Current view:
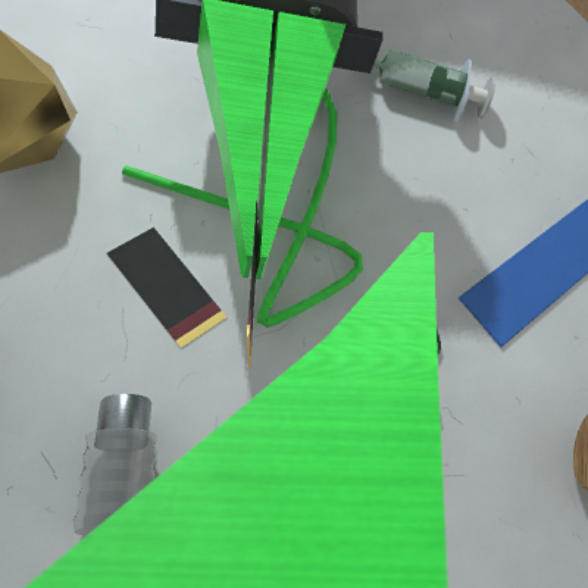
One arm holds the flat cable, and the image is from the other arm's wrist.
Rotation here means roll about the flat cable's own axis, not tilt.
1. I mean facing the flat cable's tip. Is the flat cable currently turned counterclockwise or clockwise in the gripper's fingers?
Counterclockwise
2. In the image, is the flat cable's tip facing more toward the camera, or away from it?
Toward
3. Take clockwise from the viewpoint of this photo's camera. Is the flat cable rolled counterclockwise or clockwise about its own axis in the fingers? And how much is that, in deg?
Counterclockwise, 9 deg
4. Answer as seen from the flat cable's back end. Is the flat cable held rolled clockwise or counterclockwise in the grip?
Clockwise
